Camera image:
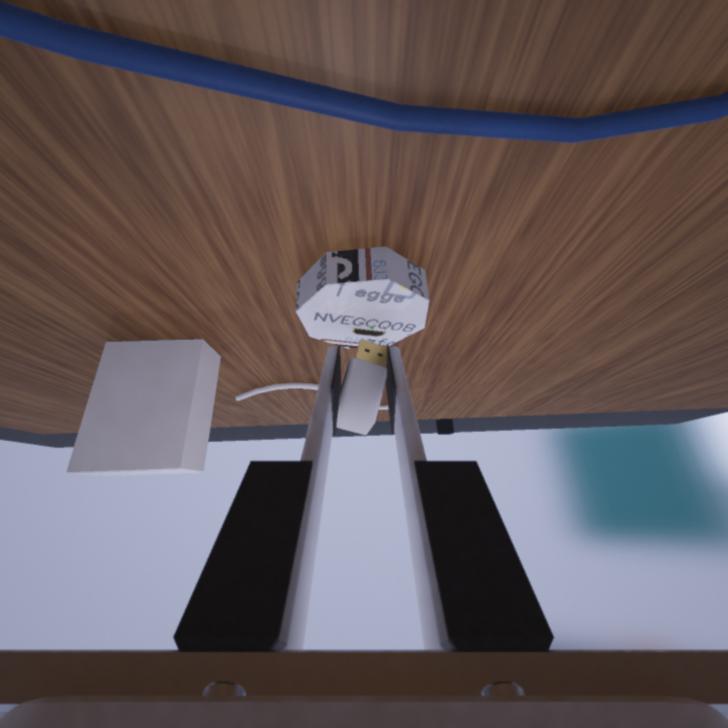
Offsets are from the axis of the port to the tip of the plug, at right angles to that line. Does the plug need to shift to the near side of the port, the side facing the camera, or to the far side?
far

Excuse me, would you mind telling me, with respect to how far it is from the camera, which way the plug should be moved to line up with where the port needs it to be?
Farther from the camera

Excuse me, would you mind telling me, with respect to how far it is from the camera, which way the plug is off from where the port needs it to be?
Too near the camera

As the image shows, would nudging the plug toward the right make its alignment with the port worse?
Yes

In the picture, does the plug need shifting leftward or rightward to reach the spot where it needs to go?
It needs shifting leftward.

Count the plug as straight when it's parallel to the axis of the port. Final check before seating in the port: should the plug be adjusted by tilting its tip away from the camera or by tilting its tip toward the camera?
It should be adjusted by tilting its tip 12° away from the camera.

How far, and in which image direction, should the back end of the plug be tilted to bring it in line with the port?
18° to the right

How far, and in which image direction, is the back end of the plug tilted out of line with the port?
18° to the left

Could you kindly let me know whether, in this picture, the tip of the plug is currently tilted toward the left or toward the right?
The tip is tilted toward the right.
